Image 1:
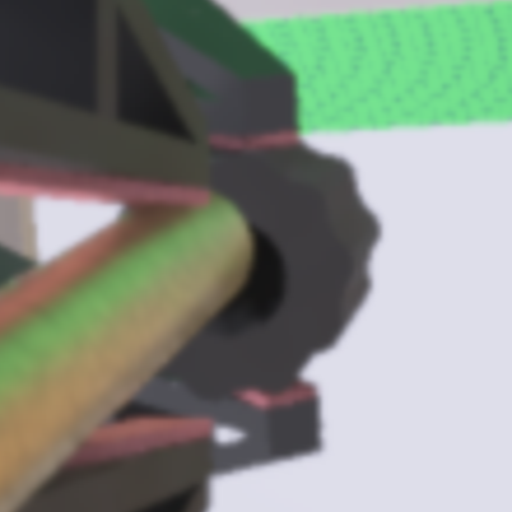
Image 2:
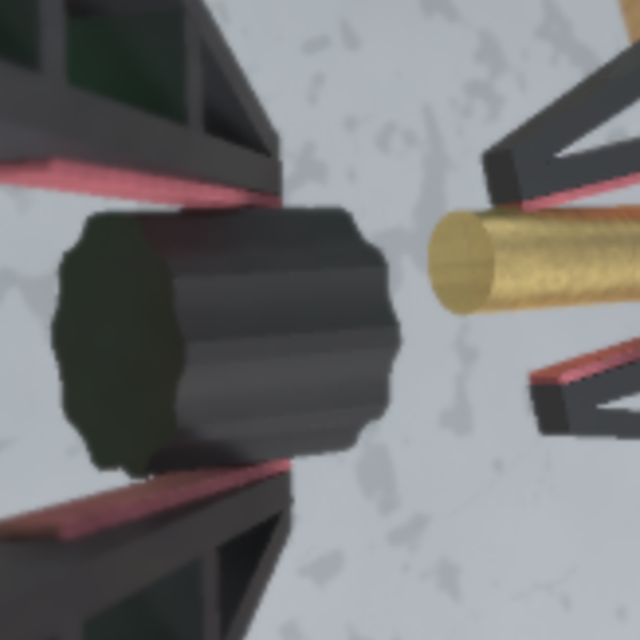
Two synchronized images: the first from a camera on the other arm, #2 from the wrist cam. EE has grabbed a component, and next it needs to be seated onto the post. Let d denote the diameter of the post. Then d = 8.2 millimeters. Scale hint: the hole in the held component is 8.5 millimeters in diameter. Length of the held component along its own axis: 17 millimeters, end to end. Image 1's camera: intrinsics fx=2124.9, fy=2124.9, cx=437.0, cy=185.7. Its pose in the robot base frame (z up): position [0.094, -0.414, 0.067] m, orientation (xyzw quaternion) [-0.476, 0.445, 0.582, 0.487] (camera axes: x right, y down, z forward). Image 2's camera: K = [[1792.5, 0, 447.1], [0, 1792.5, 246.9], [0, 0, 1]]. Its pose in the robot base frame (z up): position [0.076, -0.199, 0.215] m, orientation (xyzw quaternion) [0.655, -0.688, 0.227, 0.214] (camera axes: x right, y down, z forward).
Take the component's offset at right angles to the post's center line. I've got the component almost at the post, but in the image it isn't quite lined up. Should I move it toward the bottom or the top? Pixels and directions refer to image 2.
top
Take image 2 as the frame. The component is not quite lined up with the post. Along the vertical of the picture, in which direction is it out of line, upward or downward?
Downward
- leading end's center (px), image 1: (228, 278)
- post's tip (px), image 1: (187, 249)
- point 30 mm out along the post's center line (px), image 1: (265, 189)
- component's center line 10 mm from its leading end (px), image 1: (252, 255)
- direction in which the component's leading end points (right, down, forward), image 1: [-0.09, 0.13, -0.99]
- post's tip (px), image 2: (460, 262)
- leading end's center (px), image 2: (324, 327)
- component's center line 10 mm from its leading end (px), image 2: (206, 337)
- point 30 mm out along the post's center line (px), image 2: (117, 281)
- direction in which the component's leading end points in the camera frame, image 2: [0.77, -0.04, 0.64]
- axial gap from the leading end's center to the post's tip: 13.4 mm
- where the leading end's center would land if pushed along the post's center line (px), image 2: (464, 316)
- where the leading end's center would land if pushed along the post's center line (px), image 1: (190, 313)
